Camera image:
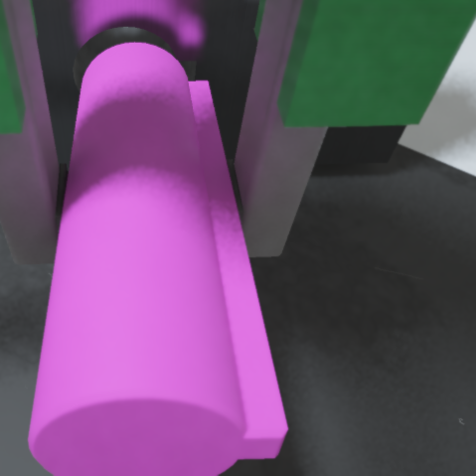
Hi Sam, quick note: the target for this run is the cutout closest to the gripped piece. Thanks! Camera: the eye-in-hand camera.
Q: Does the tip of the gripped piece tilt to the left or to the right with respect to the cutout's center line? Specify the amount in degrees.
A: Right, 1°
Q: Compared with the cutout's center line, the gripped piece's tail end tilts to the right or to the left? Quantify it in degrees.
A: Left, 1°
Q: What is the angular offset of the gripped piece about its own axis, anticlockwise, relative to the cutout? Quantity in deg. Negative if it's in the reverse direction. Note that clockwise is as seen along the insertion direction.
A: 0
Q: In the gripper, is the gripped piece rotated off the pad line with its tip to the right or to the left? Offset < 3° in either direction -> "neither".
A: neither
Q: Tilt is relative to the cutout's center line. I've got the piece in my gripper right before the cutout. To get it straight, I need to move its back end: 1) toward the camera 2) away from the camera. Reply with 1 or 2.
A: 2
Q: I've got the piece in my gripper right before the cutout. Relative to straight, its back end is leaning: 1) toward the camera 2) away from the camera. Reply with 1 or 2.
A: 1
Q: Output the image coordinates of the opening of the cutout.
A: (126, 74)
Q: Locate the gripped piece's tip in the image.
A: (135, 93)
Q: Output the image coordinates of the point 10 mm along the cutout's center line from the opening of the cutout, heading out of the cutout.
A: (126, 95)
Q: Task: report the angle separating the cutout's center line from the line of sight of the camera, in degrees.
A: 36°
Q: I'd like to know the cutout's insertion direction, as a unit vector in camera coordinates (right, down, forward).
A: [-0.05, -0.77, 0.63]
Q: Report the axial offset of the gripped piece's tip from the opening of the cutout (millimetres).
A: 9.7 mm
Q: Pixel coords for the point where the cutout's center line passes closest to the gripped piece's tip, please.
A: (126, 94)
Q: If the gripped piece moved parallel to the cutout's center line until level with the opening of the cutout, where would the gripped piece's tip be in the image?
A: (134, 72)
